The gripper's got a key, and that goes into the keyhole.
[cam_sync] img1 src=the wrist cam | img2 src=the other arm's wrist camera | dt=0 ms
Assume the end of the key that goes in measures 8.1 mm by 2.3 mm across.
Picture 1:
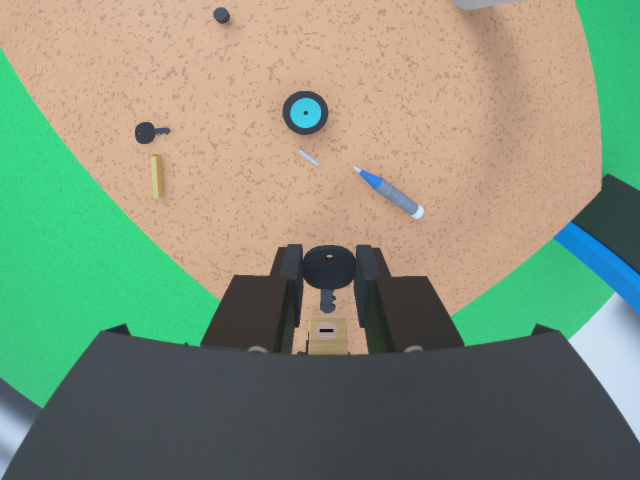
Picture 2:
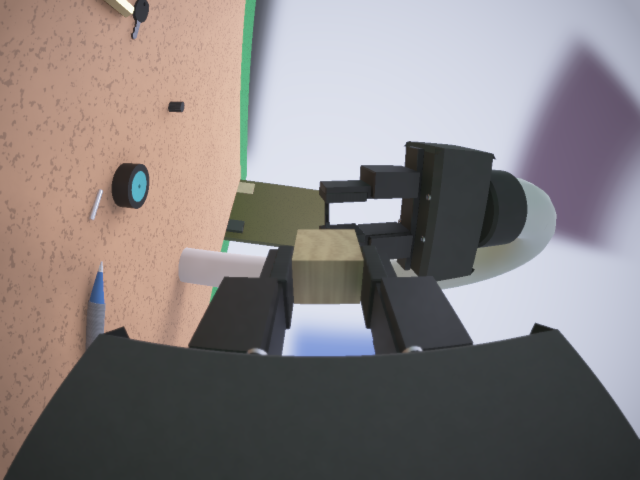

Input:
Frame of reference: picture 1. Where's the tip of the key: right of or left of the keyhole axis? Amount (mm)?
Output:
0.4 mm right
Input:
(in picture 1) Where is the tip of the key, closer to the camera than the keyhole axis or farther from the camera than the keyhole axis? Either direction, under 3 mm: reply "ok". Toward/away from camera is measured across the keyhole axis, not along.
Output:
Closer
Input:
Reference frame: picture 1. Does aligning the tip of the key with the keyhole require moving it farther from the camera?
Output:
Yes
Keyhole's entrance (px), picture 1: [326, 330]
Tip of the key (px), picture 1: [327, 311]
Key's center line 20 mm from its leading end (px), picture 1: [328, 285]
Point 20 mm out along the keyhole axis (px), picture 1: [327, 310]
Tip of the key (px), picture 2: [328, 229]
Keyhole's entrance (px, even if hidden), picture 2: [318, 246]
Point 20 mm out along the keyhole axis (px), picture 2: [318, 232]
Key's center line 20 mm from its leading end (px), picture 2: [327, 219]
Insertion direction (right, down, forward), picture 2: [0.00, 0.40, -0.91]
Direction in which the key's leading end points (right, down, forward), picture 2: [0.00, 0.40, -0.91]
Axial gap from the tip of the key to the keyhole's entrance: 25.7 mm
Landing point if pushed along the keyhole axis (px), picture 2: [329, 246]
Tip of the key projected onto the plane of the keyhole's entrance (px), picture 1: [326, 338]
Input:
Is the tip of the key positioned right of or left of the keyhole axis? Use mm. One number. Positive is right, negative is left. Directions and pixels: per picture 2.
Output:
6.0
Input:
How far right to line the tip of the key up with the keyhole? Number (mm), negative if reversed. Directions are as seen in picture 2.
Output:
-6.0
